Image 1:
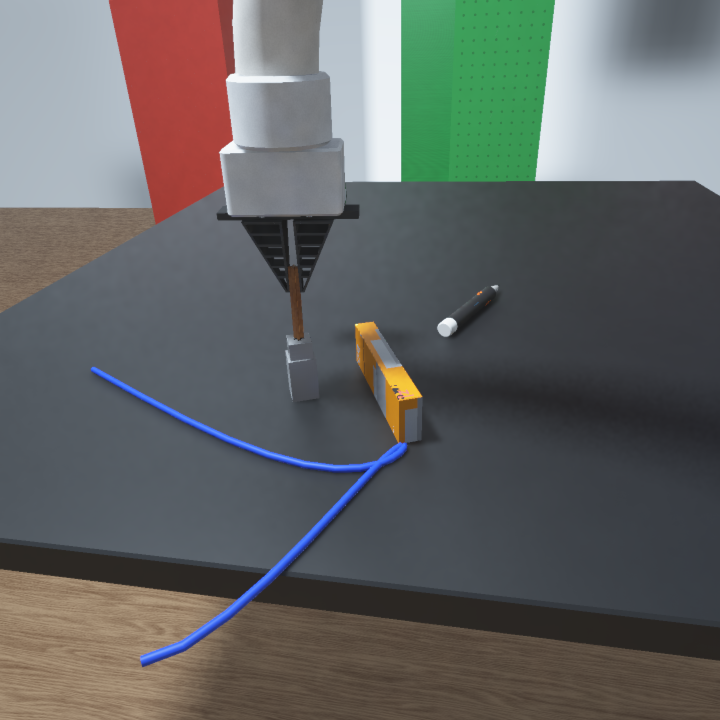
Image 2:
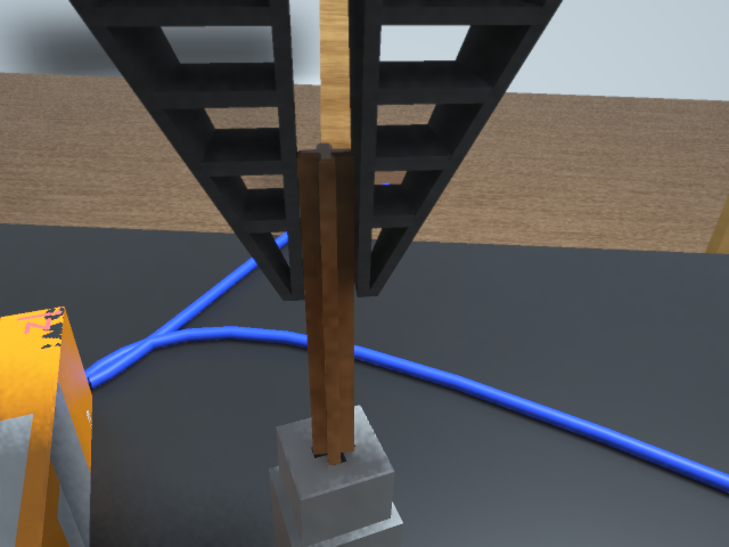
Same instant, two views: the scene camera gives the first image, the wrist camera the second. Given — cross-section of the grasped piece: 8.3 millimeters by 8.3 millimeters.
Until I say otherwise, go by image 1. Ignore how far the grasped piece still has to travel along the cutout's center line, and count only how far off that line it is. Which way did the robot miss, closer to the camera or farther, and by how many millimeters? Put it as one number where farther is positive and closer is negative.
+1 mm

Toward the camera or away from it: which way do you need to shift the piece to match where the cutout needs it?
Toward

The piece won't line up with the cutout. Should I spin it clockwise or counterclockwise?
Spin it 15° counterclockwise.

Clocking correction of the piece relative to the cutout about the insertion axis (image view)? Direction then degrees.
CCW 15 deg

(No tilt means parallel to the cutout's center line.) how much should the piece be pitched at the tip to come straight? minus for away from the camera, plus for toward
+2°
